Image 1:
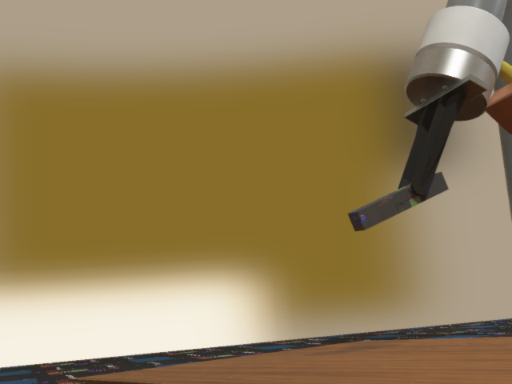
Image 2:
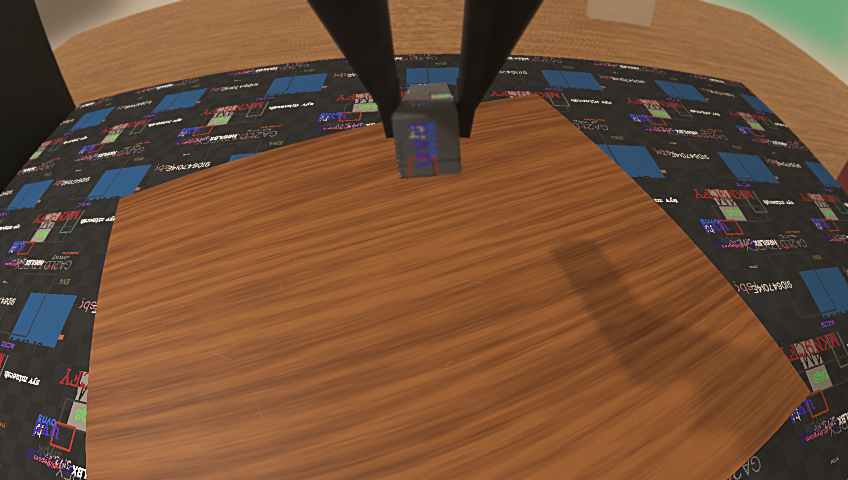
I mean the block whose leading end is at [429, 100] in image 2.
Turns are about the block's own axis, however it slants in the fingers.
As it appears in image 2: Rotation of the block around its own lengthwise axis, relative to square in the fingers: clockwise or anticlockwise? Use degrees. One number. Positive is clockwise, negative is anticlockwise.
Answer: -5
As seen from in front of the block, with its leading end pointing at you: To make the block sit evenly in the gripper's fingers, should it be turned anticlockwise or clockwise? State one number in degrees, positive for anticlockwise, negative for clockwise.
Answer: 5
